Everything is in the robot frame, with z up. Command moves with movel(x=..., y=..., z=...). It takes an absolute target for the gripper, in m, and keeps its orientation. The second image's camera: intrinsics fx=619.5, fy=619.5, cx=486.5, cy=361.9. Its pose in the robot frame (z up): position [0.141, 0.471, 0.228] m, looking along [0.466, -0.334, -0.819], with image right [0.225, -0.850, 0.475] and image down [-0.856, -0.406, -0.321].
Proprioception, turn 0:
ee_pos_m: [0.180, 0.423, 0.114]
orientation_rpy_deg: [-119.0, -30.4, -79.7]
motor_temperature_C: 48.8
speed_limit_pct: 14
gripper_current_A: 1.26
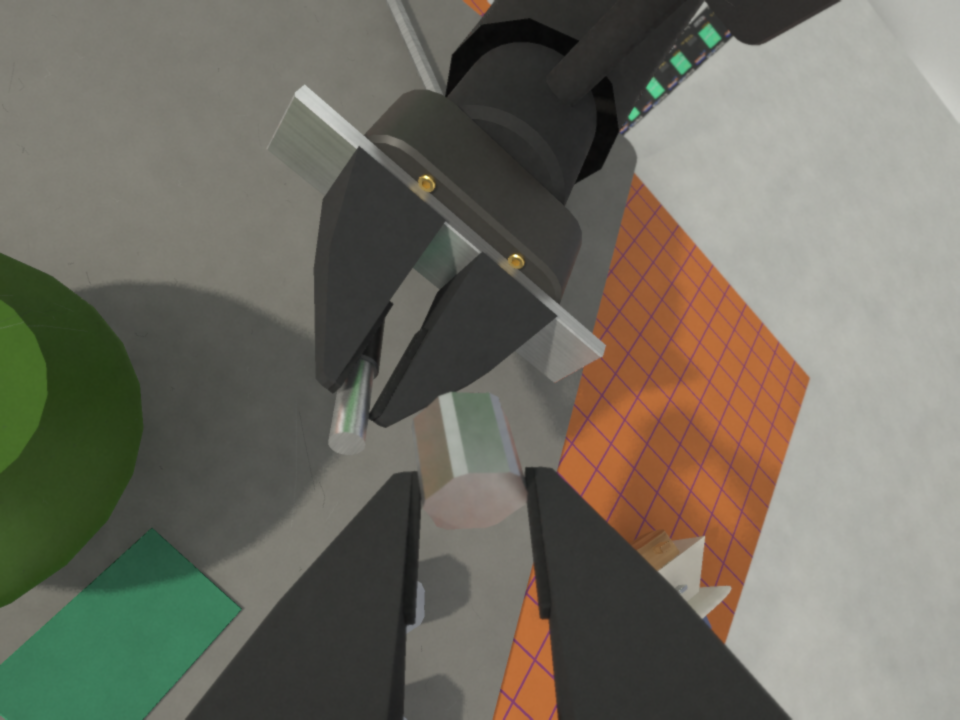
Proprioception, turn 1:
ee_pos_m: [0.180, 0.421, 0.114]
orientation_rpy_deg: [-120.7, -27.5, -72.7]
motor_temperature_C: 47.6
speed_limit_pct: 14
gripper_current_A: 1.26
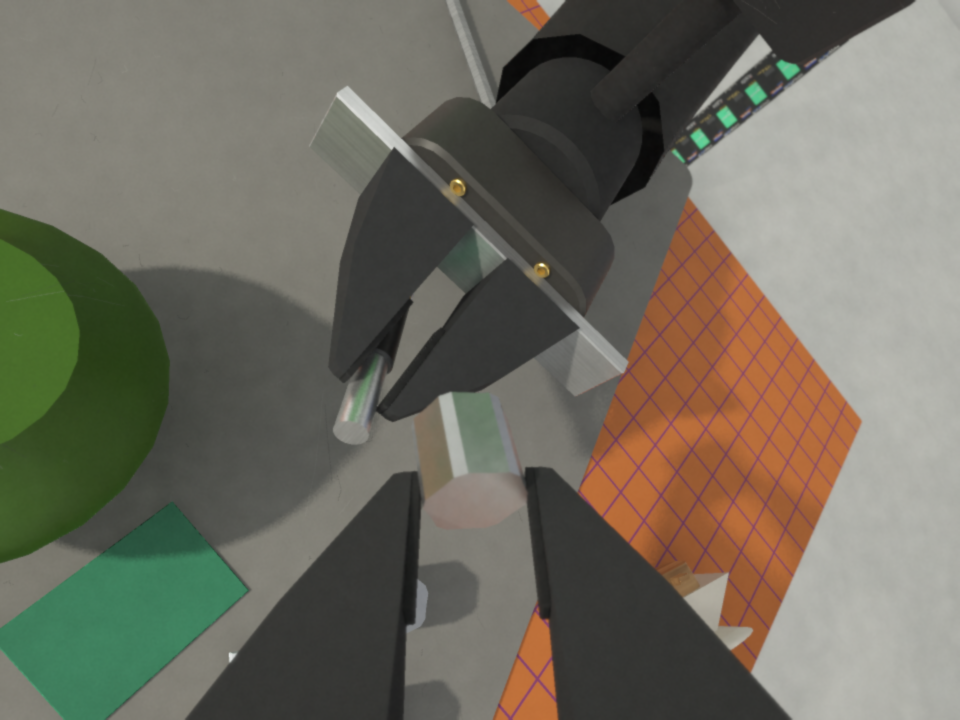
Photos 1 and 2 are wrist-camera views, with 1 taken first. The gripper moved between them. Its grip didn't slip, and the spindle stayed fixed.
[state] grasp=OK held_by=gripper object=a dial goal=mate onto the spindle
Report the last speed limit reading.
14%
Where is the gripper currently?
[0.180, 0.421, 0.114]
